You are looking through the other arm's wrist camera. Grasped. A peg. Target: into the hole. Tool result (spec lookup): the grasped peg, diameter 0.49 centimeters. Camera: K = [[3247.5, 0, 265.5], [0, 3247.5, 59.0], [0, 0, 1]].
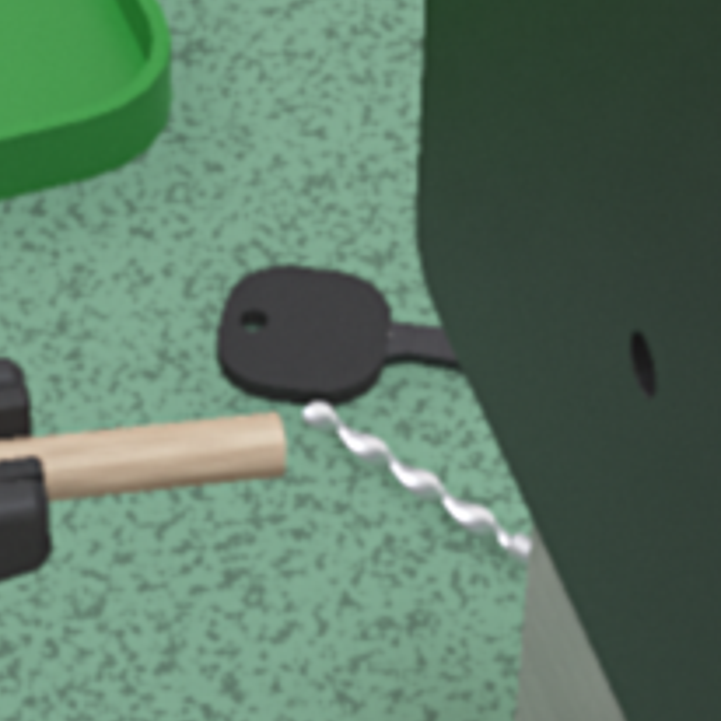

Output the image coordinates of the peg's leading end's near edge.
[284, 443]

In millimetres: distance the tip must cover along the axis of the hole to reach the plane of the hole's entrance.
31 mm

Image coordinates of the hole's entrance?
[642, 364]

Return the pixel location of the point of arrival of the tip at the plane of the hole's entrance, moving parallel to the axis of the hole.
[652, 363]

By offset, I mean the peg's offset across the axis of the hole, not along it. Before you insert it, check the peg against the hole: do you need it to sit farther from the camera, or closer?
Farther

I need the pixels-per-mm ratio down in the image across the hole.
12.7

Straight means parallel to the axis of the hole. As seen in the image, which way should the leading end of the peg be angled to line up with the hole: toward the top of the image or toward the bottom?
top

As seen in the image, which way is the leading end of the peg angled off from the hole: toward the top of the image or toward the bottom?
bottom

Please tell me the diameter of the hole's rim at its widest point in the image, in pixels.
68 px

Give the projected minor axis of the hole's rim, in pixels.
21 px

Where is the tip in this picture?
[278, 445]

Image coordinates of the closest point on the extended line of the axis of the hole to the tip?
[271, 445]

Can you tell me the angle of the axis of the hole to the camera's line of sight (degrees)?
72 degrees

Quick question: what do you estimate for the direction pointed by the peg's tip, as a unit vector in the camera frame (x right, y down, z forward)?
[0.98, -0.08, 0.20]

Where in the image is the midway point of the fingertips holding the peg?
[37, 460]
